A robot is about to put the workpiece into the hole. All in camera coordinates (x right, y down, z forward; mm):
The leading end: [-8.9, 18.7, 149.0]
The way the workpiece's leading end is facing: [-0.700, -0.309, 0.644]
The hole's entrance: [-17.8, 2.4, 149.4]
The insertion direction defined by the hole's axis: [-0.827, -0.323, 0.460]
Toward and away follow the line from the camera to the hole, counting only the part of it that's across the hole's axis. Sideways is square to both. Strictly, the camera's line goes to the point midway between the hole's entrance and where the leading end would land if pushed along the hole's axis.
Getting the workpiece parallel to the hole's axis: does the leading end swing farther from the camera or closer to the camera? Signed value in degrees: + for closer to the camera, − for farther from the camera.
12
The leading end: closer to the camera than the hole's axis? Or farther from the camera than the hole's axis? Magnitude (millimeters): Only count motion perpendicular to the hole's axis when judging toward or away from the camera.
farther, 7 mm
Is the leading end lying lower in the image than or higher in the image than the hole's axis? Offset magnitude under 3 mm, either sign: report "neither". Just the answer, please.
lower
